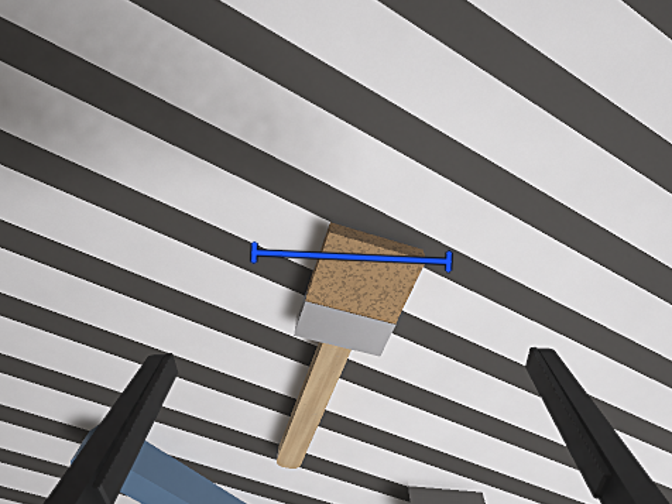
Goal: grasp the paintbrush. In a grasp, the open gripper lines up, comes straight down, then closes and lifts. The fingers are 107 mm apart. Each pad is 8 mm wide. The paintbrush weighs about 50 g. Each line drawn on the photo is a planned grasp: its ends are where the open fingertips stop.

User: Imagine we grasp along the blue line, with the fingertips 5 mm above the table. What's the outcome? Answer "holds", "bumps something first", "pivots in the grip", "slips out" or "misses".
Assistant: holds
